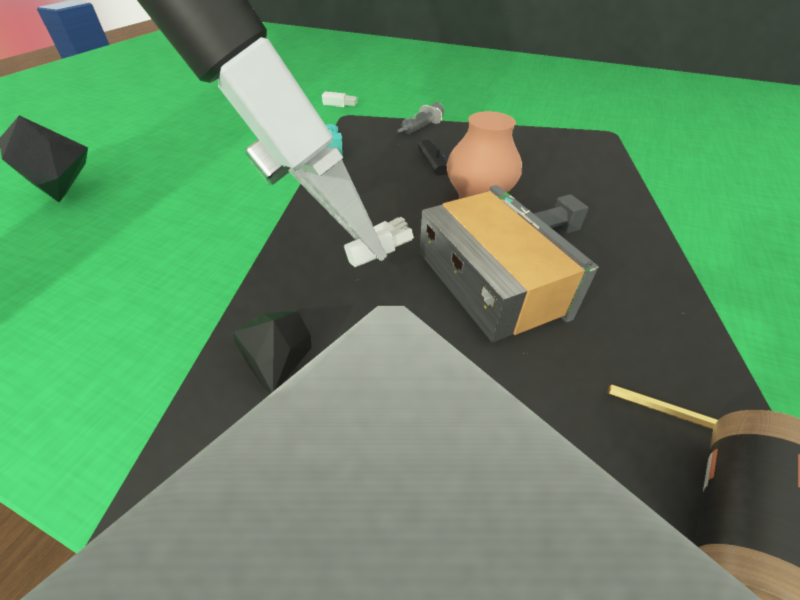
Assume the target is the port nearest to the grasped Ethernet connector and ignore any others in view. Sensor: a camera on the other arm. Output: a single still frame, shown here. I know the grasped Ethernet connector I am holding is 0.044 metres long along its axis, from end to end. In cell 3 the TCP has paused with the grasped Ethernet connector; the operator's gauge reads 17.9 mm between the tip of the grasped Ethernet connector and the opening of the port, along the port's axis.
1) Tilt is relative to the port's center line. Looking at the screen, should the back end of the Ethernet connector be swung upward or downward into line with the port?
upward
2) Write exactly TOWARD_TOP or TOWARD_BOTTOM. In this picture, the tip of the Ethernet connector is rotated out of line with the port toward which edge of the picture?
TOWARD_TOP
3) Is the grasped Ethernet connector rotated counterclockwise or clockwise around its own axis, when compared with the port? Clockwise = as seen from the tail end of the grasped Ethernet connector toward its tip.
Counterclockwise
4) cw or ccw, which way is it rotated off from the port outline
ccw
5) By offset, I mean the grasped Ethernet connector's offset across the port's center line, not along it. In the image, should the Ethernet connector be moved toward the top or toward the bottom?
Bottom
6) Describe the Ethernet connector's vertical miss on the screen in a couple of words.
Too far up
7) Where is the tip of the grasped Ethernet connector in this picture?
(408, 231)
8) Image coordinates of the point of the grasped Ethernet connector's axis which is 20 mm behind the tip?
(382, 242)
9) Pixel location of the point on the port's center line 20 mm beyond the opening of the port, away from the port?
(405, 239)
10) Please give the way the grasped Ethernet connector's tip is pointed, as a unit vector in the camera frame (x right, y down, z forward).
[0.87, -0.40, 0.29]
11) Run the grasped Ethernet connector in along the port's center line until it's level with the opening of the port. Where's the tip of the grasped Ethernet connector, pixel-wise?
(431, 225)
